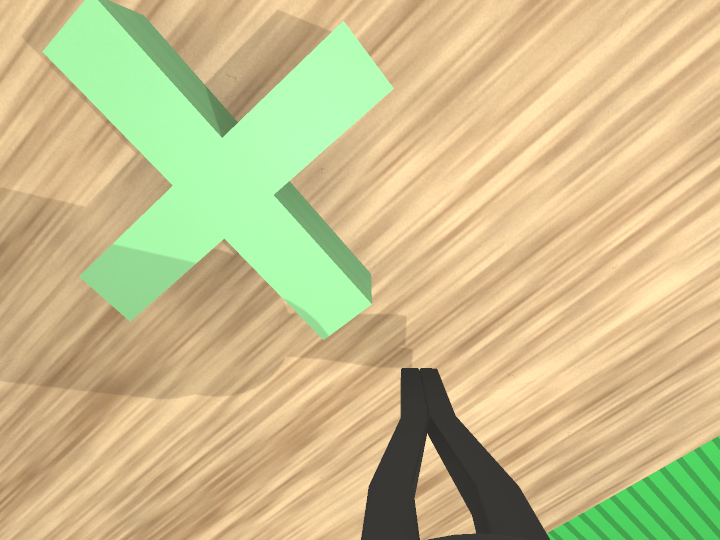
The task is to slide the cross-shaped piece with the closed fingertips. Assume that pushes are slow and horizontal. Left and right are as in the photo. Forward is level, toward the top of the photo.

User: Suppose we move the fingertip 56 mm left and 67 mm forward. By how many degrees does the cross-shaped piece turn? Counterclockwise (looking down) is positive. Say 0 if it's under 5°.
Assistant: 0
